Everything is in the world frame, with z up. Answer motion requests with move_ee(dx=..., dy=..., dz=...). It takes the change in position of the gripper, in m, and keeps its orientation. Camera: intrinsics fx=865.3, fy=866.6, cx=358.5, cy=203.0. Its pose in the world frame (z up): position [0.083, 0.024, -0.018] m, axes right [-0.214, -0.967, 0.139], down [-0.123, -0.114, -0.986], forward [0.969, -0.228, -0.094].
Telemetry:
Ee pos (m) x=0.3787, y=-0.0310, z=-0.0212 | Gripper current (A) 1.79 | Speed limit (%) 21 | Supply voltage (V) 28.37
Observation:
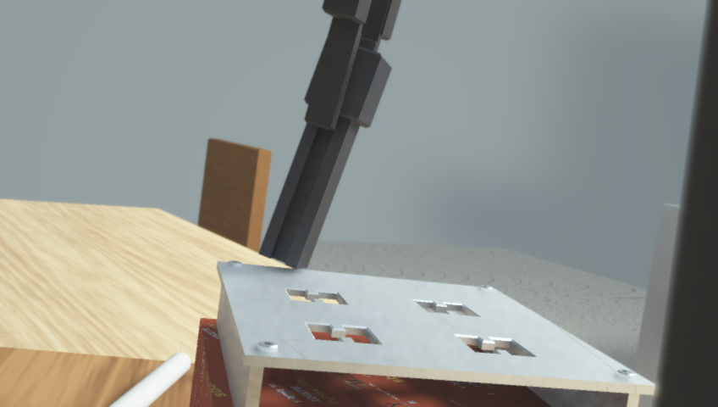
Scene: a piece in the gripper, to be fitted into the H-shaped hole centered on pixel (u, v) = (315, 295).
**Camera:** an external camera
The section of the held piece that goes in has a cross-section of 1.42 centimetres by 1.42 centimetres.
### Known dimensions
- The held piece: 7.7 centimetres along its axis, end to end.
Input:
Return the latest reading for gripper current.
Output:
1.79 A
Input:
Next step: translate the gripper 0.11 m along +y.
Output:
move_ee(dx=0.0000, dy=0.1100, dz=0.0000)
